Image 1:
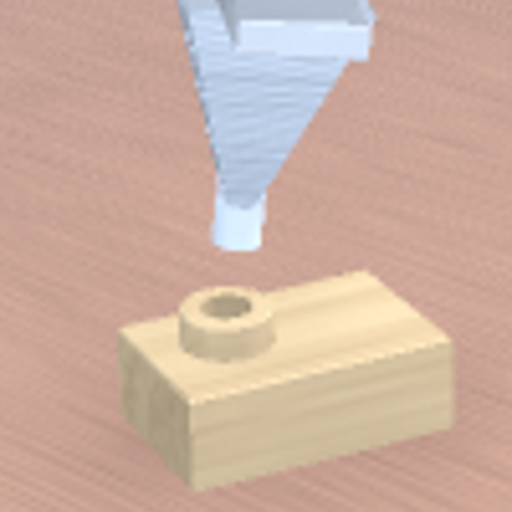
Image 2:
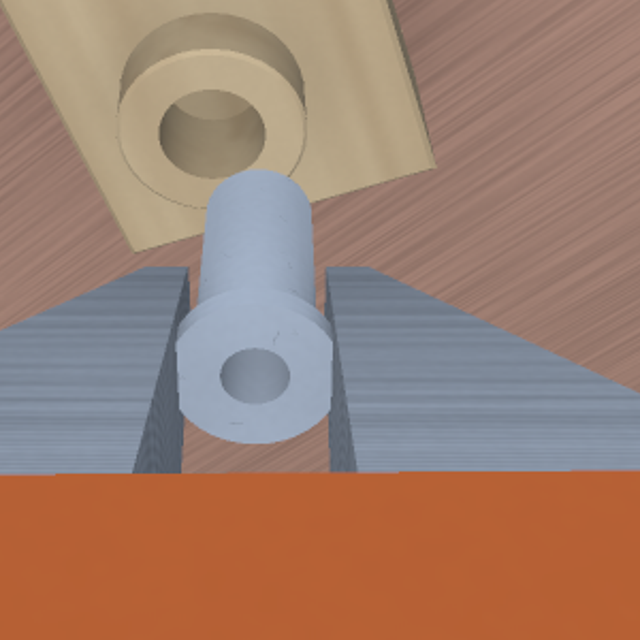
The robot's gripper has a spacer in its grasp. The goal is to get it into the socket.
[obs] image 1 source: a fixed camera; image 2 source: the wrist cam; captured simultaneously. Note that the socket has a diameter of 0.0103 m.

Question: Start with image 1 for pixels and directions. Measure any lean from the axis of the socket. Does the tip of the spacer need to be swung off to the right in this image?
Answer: Yes.
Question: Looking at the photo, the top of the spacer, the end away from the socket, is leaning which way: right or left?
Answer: right
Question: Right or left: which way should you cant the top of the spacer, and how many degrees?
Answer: Left, 8 degrees
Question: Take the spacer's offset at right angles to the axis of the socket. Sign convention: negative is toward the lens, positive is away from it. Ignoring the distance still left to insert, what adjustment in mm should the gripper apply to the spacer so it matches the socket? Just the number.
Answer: 4
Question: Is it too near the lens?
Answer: Yes
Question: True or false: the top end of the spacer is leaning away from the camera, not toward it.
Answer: True
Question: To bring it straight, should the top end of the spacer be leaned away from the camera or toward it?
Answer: Lean it 3 degrees toward the camera.
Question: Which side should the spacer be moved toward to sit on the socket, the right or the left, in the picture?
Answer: left
